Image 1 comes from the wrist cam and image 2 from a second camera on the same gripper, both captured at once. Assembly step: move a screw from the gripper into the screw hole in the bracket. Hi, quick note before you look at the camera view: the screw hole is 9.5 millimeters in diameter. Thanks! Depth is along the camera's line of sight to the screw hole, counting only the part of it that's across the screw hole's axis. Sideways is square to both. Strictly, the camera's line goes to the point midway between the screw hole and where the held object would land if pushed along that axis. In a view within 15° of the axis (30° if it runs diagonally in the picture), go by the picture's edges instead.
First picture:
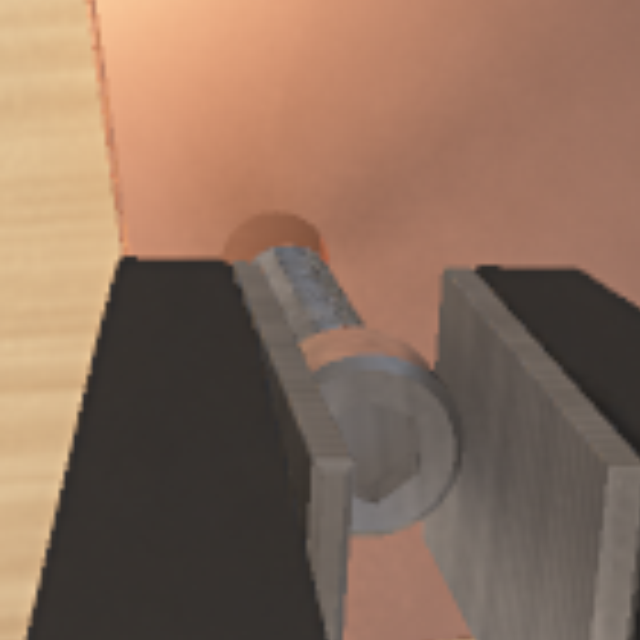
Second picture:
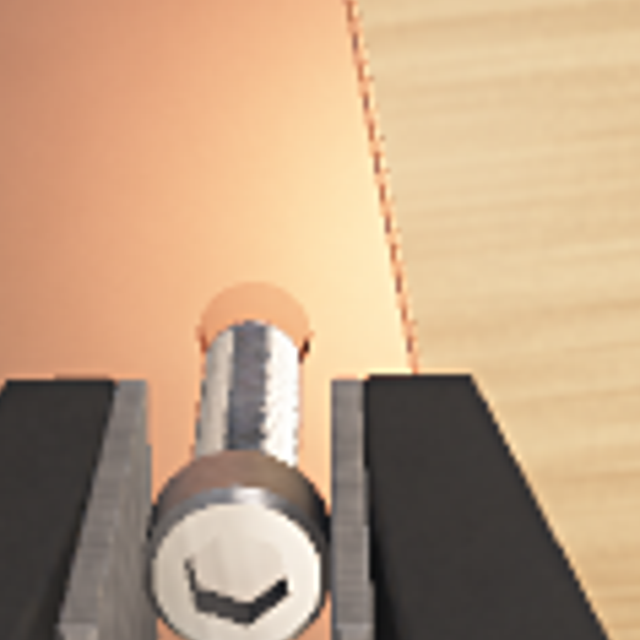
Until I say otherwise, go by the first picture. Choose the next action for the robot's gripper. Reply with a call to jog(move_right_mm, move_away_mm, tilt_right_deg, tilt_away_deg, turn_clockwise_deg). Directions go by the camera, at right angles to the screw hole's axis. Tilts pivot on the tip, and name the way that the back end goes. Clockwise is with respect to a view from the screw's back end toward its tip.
jog(0.2, -0.2, 0, 0, 0)
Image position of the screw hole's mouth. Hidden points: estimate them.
[274, 263]
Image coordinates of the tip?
[285, 288]
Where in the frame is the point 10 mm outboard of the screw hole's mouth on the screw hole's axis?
[291, 295]
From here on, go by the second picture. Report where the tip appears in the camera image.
[252, 364]
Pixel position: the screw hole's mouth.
[254, 334]
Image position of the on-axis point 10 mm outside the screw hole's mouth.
[251, 379]
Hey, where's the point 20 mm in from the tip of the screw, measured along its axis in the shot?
[245, 467]
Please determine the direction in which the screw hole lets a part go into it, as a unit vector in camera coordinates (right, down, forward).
[0.03, -0.39, 0.92]
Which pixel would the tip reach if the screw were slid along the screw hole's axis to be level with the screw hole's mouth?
[255, 332]
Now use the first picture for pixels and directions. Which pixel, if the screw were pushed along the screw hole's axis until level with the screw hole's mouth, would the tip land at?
[274, 266]
